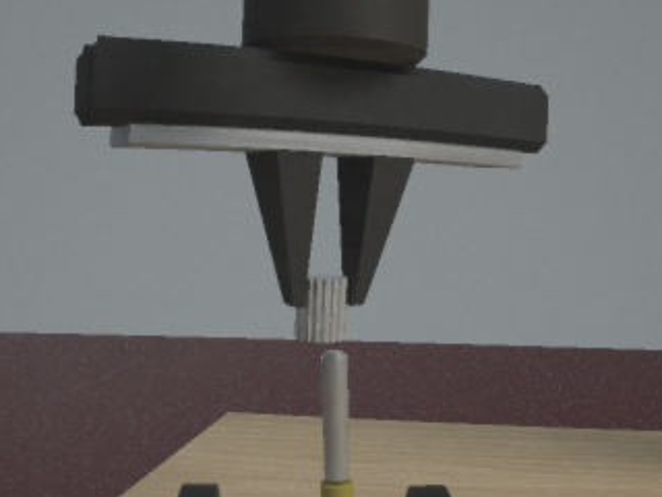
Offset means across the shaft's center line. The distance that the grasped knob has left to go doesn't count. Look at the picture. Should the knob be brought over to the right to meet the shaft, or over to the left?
right
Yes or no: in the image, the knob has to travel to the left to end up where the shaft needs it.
No
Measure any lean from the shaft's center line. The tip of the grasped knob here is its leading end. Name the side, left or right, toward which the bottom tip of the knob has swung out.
left
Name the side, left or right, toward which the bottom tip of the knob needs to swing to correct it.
right
